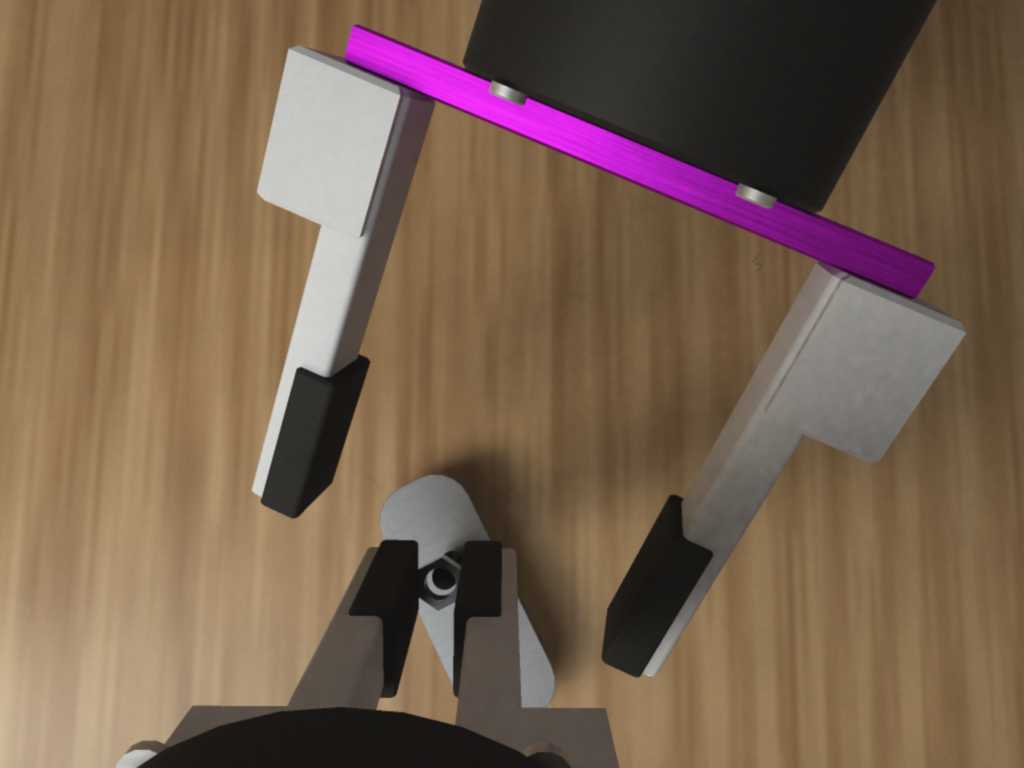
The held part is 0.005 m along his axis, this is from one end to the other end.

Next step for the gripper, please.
It's lined up and straight, so slide it straight on.
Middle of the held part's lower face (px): (442,579)
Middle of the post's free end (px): (444,577)
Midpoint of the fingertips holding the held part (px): (441,576)
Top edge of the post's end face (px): (444,563)
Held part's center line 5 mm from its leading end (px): (440,583)
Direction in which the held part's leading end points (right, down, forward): [-0.02, 0.11, 0.99]
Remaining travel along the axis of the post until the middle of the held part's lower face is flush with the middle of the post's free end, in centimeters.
Can't tell exactly from nearly end-on: about 0.00 to 0.70 cm. A look from the side would help.
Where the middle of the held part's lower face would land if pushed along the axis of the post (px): (443,576)
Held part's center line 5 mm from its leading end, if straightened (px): (440,583)
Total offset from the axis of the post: 0.02 cm
